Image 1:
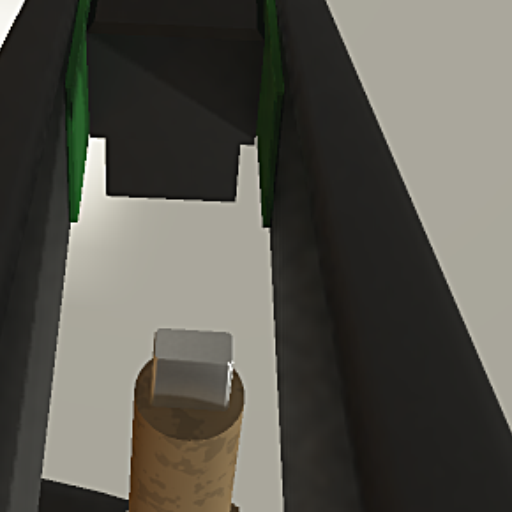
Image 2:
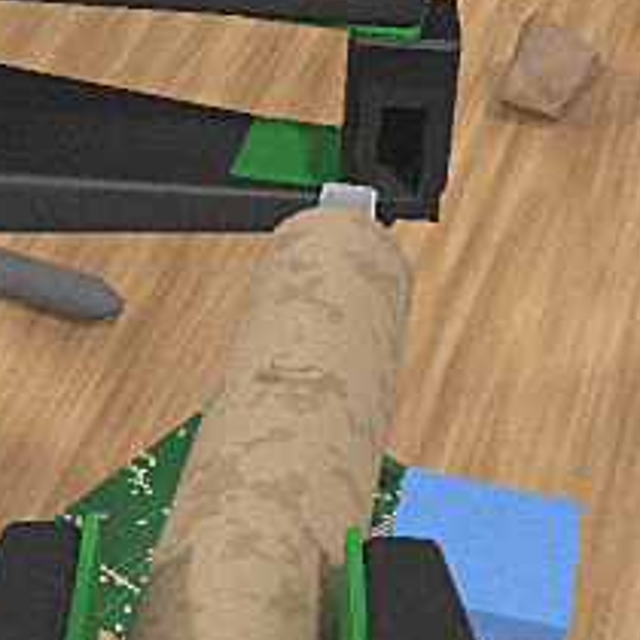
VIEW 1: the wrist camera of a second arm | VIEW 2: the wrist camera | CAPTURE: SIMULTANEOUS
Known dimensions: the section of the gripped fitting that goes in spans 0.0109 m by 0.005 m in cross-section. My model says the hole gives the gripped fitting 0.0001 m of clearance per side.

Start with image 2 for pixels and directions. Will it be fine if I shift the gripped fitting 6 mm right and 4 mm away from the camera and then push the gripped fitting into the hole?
Not yet. Tilt the gripped fitting's tail end 6° right, pivoting on its leading end. Then make that move, and push it straight in.

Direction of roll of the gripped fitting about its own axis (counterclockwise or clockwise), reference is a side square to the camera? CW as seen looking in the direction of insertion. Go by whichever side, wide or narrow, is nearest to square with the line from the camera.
Counterclockwise
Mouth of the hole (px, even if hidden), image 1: [172, 167]
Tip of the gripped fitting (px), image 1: [193, 345]
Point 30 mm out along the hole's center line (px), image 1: [168, 306]
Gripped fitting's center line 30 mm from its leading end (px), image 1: [182, 475]
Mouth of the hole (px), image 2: [401, 155]
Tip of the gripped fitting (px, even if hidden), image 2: [346, 234]
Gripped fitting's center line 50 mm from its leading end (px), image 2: [265, 538]
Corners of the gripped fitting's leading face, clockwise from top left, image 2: [325, 182], [375, 188], [367, 285], [318, 279]
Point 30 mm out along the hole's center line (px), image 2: [406, 276]
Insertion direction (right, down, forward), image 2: [0.04, -0.49, 0.87]
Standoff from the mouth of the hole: 29 mm
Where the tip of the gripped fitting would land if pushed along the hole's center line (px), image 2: [349, 120]
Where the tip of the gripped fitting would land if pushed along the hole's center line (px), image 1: [201, 209]

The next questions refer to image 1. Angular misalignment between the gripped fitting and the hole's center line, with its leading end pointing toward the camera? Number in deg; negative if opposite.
-6

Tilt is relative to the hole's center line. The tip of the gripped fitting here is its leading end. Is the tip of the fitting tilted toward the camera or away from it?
away
